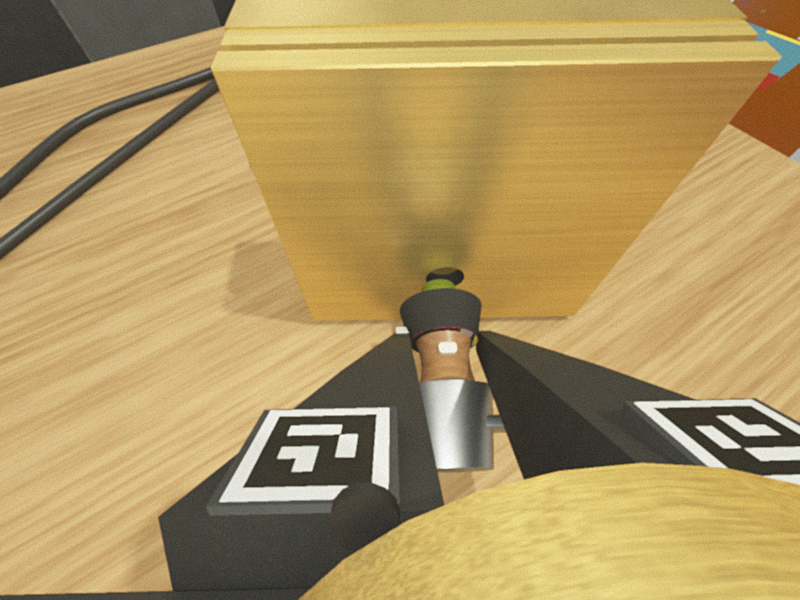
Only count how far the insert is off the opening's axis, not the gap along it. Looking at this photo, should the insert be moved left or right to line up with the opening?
It should be moved right.
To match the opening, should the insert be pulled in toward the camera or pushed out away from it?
Pulled in
